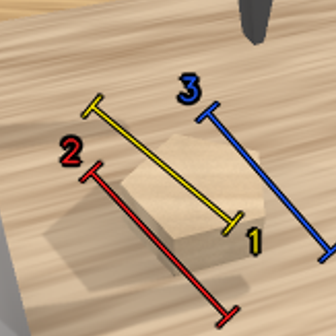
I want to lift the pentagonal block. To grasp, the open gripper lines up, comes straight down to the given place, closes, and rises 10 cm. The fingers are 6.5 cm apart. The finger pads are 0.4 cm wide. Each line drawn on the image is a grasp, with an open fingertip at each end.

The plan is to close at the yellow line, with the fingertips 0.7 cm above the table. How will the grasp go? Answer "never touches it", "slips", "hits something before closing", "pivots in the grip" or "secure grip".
hits something before closing
